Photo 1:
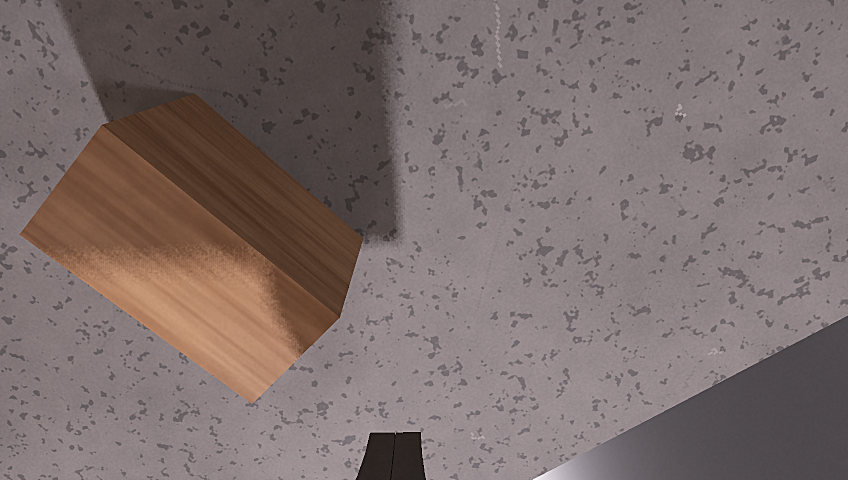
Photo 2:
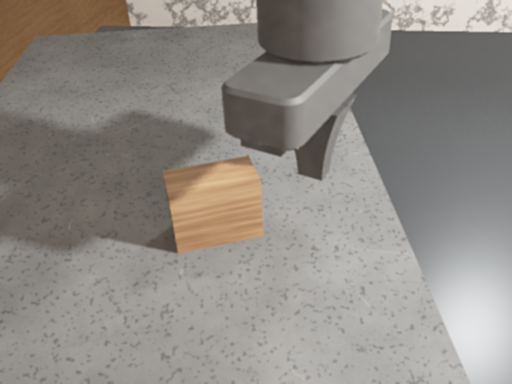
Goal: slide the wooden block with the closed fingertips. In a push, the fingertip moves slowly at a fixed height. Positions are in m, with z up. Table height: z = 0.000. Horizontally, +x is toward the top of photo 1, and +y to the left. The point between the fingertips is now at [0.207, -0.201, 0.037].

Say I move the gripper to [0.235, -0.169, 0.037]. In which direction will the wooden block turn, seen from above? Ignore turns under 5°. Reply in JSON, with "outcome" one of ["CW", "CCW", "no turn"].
{"outcome": "CW"}

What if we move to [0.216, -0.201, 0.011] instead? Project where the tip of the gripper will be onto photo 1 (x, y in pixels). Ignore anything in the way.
[401, 364]

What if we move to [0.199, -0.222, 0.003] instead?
[473, 399]
